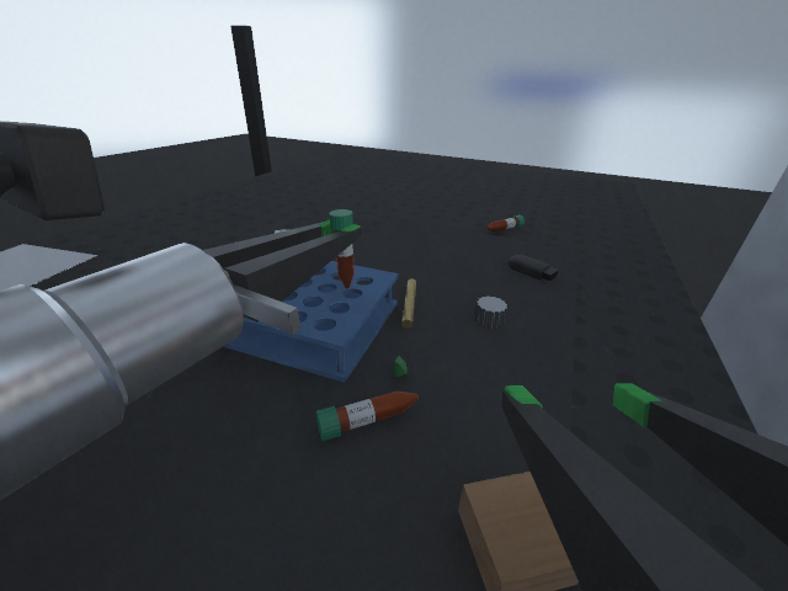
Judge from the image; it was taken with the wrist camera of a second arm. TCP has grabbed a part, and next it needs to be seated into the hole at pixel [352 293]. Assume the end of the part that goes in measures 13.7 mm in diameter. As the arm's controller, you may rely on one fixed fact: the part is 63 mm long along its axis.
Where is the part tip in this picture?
(347, 288)

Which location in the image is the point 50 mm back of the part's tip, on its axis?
(342, 229)

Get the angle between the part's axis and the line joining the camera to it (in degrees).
61.5°

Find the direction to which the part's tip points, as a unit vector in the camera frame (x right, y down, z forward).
[0.01, 0.87, 0.50]

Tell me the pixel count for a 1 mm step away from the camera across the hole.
0.6

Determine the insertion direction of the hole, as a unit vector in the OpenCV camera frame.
[-0.03, 0.85, 0.52]

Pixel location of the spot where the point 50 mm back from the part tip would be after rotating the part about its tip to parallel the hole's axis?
(344, 230)

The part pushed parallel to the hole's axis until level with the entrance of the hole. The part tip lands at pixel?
(347, 288)

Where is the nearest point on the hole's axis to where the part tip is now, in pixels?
(352, 292)

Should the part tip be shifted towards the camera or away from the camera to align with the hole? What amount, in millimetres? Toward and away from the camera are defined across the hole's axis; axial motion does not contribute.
towards, 7.0 mm
